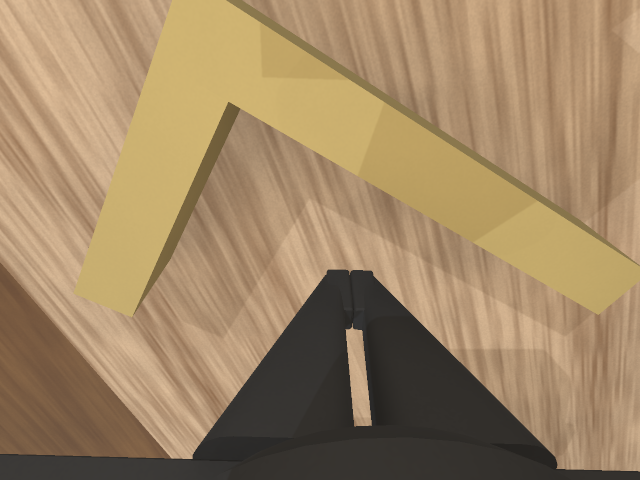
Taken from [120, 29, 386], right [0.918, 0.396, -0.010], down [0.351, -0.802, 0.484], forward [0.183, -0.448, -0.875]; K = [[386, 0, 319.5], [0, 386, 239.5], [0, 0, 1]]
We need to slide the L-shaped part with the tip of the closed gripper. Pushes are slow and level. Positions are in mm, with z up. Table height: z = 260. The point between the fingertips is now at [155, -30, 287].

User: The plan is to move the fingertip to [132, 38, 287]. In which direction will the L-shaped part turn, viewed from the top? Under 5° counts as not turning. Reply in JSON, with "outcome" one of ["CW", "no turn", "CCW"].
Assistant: {"outcome": "CCW"}

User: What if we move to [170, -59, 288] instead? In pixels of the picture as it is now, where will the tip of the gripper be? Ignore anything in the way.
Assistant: [353, 356]

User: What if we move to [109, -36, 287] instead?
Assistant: [201, 243]

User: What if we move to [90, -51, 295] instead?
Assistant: [114, 272]
